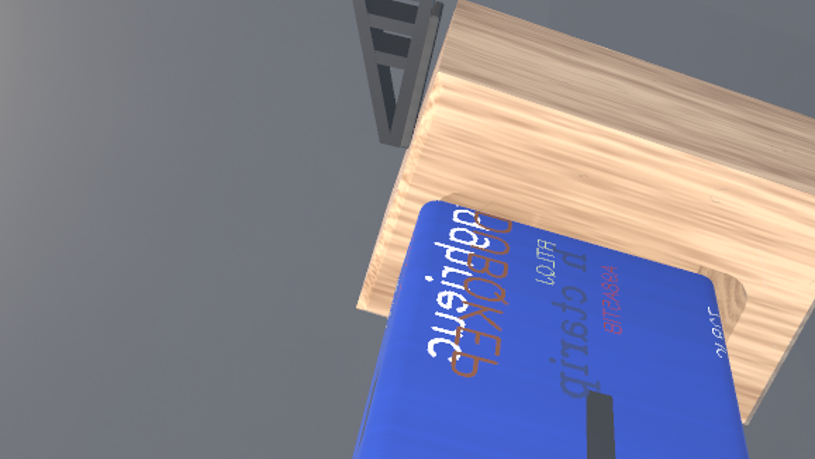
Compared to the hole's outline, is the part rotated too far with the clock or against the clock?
against
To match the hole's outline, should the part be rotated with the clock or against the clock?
with
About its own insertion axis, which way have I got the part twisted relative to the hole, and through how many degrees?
Counterclockwise, through 2 degrees.
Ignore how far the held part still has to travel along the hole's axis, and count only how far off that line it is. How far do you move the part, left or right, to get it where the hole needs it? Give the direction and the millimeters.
3 mm right
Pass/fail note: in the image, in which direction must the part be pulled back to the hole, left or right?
Right
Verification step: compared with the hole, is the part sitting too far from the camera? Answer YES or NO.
NO
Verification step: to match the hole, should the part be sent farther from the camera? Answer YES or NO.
YES
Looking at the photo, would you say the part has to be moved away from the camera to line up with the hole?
Yes
